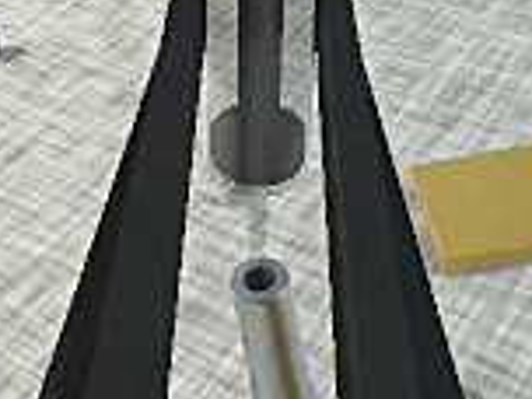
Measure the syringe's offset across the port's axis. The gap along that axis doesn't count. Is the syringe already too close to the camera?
No
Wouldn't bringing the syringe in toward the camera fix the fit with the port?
Yes
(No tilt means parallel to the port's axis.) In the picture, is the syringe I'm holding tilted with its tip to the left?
Yes
